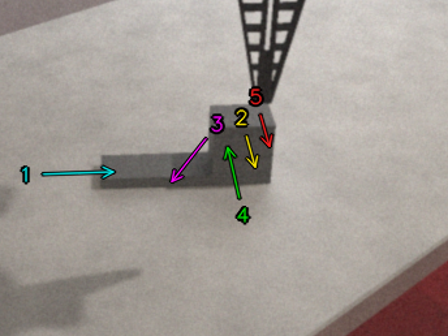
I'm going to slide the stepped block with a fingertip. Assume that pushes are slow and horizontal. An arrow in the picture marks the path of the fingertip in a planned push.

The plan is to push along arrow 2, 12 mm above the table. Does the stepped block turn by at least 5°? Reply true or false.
true
